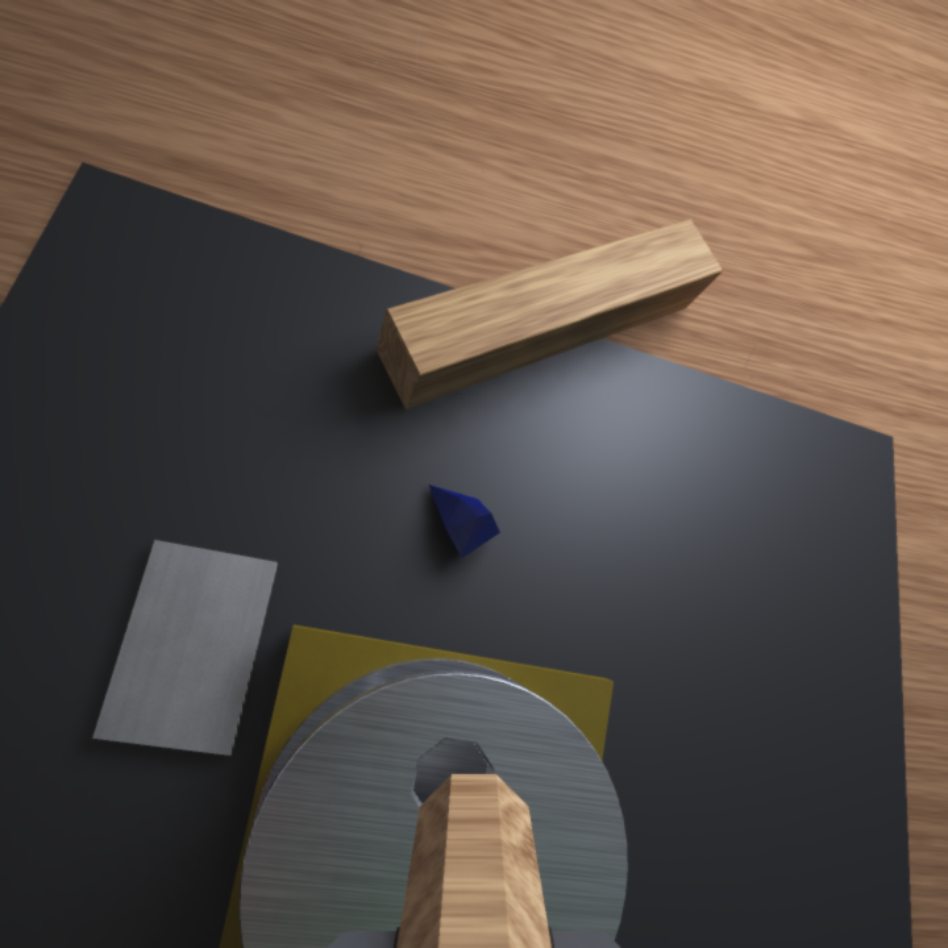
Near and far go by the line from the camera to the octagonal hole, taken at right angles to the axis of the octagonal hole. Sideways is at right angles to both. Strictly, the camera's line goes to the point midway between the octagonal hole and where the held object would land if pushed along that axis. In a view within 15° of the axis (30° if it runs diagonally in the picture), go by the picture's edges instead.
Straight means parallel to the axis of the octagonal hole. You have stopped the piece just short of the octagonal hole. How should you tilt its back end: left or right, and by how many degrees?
Right, 15°
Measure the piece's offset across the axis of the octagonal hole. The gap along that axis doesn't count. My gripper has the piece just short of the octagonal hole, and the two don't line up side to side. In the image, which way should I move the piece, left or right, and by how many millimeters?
Right, 1.5 mm
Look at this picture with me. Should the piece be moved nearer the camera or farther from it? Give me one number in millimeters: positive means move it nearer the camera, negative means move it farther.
-17.1 mm
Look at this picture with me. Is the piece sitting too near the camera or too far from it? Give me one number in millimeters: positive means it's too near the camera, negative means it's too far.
+17.1 mm
